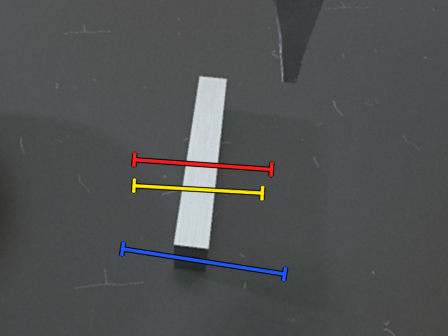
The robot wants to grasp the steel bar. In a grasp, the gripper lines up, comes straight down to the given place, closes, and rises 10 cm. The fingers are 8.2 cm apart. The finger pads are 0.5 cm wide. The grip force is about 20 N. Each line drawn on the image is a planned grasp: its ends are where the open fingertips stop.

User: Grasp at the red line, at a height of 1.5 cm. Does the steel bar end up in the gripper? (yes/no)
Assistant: yes
